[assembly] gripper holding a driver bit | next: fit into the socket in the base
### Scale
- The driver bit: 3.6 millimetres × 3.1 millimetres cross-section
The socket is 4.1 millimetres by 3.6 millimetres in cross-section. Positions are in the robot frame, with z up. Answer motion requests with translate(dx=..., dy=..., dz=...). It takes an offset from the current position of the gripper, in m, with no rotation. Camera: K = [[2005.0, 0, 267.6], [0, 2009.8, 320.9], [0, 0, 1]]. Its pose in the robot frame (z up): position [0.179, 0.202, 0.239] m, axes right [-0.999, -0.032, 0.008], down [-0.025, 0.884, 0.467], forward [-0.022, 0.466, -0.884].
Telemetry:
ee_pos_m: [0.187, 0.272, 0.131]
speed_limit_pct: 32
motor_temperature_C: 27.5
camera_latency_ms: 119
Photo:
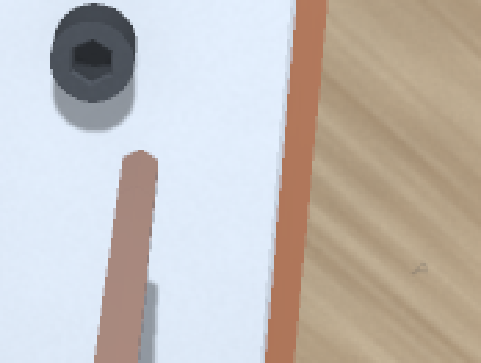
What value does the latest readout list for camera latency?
119 ms
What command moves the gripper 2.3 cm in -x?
translate(dx=-0.023, dy=0.000, dz=0.000)
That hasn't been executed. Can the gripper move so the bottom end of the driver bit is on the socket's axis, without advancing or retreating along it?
translate(dx=0.006, dy=-0.003, dz=0.000)
